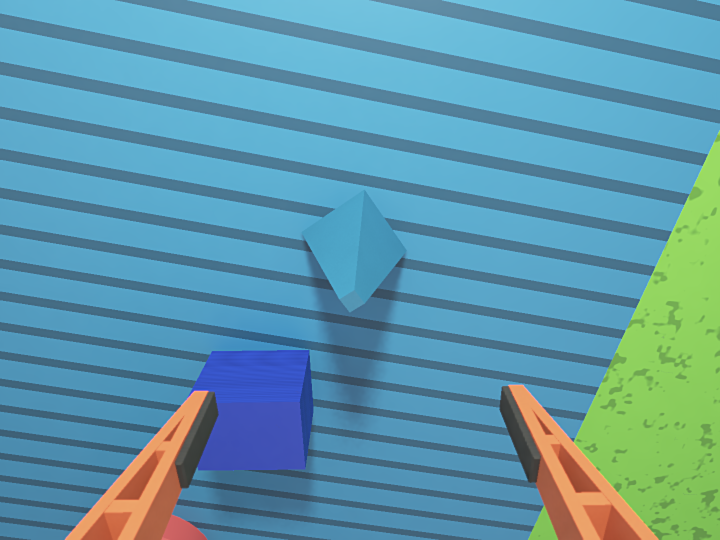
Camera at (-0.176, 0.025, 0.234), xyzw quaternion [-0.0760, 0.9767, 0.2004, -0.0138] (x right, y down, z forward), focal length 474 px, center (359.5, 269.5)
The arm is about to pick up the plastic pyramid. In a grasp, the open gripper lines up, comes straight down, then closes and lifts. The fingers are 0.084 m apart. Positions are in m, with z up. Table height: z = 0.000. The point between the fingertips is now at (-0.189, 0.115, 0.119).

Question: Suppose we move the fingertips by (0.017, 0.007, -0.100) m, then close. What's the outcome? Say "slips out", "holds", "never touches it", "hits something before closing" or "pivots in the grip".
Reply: slips out

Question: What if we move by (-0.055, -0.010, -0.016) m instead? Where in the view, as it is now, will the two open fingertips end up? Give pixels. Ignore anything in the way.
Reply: (402, 367) and (660, 362)

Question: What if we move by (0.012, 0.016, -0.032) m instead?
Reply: (208, 378) and (434, 374)
